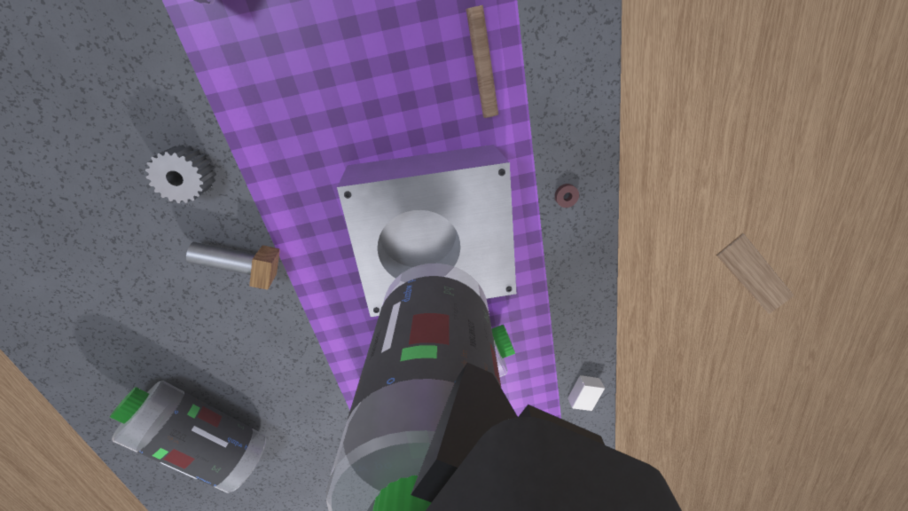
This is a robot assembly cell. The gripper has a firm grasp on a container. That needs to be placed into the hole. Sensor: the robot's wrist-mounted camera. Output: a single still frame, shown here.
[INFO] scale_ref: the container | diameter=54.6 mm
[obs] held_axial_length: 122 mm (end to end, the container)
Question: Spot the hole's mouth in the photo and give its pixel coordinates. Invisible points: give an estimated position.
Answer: [419, 249]

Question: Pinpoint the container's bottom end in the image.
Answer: [435, 309]

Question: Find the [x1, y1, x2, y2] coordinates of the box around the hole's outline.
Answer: [377, 210, 460, 284]

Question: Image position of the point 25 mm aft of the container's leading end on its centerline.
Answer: [433, 336]

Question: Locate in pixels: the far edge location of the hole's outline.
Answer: [423, 284]

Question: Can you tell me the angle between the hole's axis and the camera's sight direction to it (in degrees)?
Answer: 26

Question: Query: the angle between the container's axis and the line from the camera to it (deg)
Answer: 31

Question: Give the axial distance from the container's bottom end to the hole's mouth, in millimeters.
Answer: 75.6

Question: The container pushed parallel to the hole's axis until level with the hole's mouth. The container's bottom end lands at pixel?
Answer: [428, 246]

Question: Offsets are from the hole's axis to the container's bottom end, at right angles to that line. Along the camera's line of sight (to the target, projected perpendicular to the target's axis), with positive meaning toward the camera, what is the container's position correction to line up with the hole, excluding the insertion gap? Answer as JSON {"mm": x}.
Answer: {"mm": -1.5}

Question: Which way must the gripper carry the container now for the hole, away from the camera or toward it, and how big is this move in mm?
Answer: Away from the camera, 1.5 mm.

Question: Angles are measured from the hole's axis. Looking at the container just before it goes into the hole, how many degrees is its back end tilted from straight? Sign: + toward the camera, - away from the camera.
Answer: +5°

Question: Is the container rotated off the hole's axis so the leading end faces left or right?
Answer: right

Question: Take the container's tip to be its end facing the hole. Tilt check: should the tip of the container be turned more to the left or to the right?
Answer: left
